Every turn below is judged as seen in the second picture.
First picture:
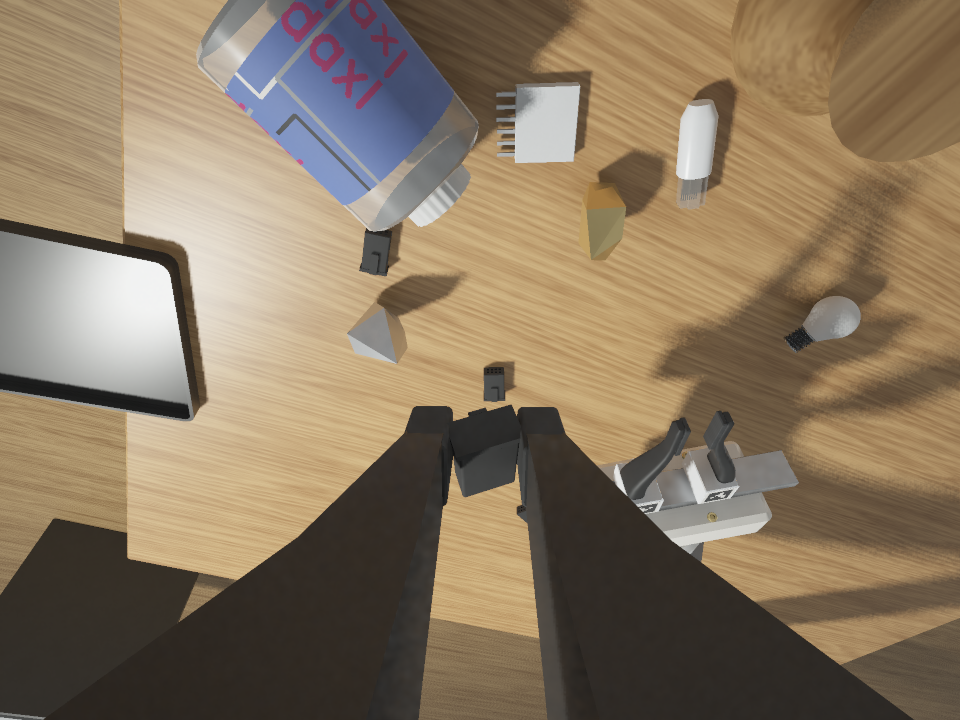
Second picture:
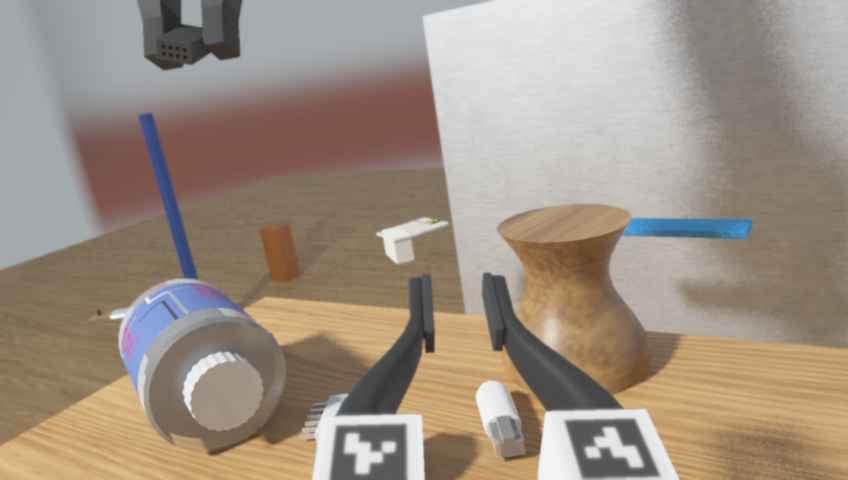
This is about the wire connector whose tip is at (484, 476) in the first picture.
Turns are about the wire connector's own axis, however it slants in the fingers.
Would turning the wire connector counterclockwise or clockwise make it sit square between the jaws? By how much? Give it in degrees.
counterclockwise, 19°
